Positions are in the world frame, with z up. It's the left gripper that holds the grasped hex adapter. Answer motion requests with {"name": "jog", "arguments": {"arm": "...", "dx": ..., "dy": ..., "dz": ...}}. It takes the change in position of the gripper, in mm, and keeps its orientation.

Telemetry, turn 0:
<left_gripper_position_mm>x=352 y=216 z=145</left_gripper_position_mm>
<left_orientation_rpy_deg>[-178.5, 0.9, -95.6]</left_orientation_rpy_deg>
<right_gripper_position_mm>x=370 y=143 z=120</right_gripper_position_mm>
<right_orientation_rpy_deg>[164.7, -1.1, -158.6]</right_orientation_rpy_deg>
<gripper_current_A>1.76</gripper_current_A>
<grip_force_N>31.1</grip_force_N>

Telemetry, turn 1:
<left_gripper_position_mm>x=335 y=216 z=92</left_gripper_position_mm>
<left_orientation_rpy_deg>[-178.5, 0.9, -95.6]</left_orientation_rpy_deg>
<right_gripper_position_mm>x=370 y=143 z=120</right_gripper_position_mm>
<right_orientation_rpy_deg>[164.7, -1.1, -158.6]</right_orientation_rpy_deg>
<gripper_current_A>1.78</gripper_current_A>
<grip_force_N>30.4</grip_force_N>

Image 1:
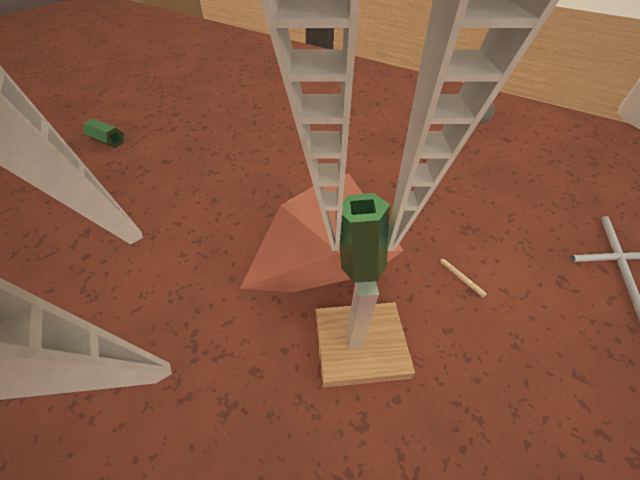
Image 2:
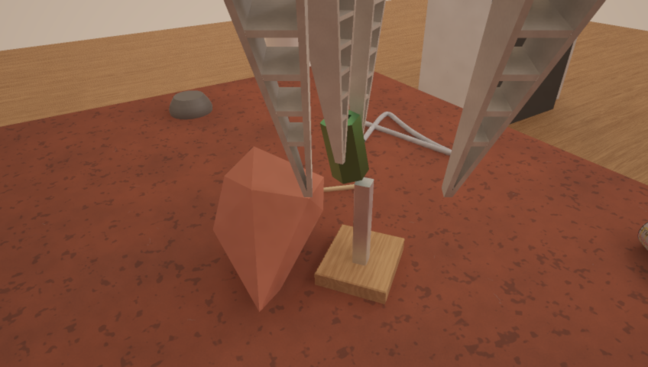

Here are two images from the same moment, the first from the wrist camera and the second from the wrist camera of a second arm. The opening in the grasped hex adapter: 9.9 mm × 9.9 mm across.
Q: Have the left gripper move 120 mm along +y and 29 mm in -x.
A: {"name": "jog", "arguments": {"arm": "left", "dx": -29, "dy": 120, "dz": 0}}
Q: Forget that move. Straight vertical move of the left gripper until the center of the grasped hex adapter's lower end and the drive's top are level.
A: {"name": "jog", "arguments": {"arm": "left", "dx": 0, "dy": 0, "dz": -4}}
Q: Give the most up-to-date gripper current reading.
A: 1.78 A
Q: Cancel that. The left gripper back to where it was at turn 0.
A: {"name": "jog", "arguments": {"arm": "left", "dx": 17, "dy": 0, "dz": 53}}
